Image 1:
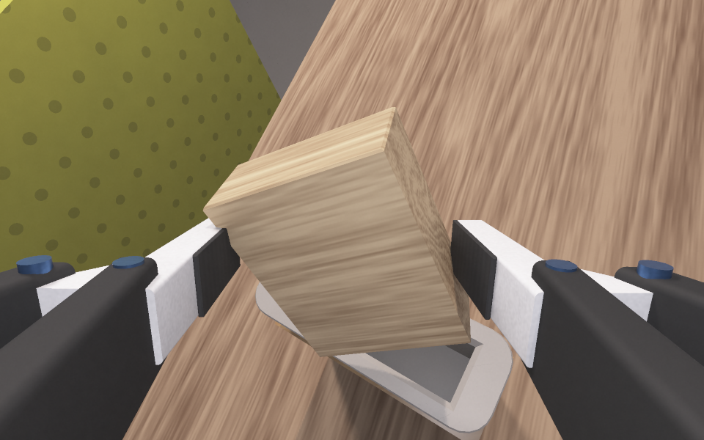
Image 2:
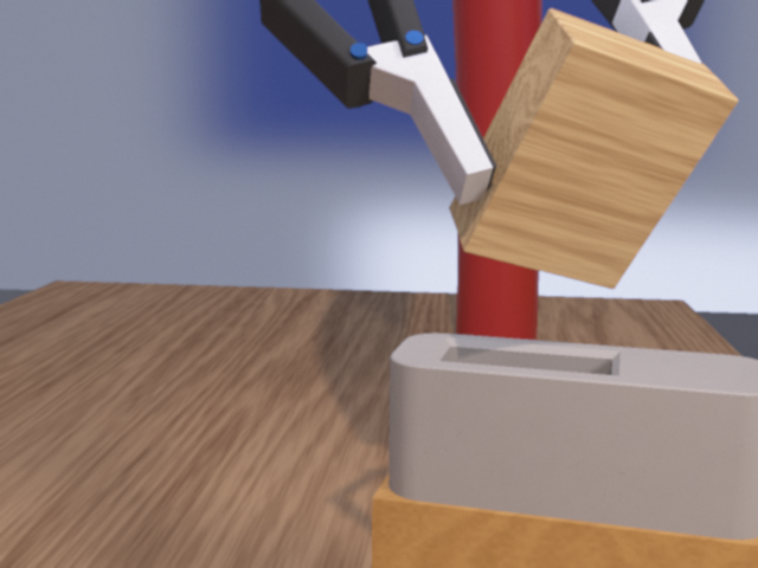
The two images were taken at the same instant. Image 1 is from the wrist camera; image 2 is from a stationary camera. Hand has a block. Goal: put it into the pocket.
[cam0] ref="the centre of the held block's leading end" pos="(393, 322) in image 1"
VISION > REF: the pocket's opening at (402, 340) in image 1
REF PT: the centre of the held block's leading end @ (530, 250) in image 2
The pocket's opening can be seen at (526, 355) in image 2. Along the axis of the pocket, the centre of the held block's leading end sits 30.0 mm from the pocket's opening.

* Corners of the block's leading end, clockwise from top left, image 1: (336, 307), (467, 287), (469, 342), (322, 356)
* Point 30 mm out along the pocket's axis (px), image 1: (393, 323)
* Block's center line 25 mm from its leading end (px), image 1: (359, 265)
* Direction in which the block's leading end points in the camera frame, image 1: [0.43, 0.75, 0.50]
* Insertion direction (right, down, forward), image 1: [0.23, 0.43, 0.87]
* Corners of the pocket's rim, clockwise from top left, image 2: (450, 339), (612, 352), (611, 373), (436, 358)
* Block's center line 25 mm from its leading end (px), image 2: (574, 174)
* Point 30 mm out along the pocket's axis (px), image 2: (530, 250)
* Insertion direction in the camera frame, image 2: [-0.01, 0.98, 0.20]
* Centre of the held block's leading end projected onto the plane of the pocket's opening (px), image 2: (526, 355)
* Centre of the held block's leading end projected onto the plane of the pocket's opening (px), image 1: (403, 340)
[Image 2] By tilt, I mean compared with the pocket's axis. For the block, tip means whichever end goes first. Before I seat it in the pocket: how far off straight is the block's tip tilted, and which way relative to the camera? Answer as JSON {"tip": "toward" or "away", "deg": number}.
{"tip": "away", "deg": 19}
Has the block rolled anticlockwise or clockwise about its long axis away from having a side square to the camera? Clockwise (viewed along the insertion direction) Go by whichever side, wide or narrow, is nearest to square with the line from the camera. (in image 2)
Anticlockwise
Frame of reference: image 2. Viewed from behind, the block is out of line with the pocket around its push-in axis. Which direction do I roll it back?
Clockwise
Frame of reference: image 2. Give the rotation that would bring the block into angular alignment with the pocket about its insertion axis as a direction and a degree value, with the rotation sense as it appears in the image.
clockwise 28 deg
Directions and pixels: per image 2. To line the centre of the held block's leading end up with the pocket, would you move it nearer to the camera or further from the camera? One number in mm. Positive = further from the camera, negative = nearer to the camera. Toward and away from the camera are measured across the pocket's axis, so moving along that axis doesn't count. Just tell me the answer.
0.2
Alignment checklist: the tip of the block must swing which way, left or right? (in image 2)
right
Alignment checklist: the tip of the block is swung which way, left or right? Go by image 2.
left
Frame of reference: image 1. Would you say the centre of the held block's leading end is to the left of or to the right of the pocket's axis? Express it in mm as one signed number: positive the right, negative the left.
0.1
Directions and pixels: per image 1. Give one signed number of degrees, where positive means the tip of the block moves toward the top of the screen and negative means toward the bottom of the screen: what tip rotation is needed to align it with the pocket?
27
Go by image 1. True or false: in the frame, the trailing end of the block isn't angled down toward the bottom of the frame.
True
